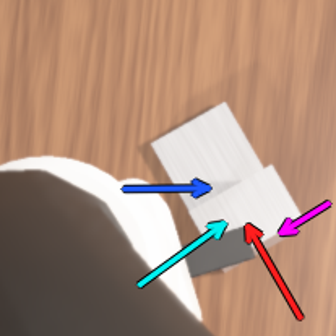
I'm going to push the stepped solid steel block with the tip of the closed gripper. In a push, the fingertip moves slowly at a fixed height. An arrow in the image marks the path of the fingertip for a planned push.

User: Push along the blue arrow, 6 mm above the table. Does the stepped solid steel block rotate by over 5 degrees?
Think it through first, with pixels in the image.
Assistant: The push goes from (124, 189) to (207, 188).
In the image, it goes mostly right.
The center of mass is at (237, 207). Projected to the push's height, it's at (238, 211).
The push's line passes above the center of mass.
Pushing right, above the center of mass, turns it clockwise.
Answer: Yes
